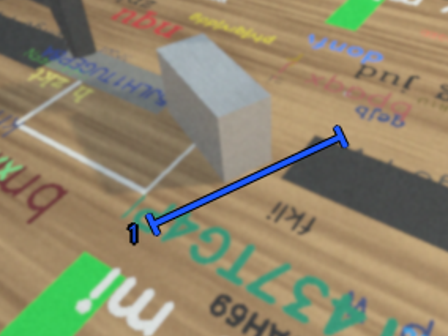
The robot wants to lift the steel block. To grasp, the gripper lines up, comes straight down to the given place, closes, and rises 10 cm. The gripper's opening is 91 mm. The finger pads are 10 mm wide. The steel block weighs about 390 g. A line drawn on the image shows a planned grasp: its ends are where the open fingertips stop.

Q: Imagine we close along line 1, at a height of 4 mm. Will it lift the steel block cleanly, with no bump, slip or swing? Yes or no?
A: No
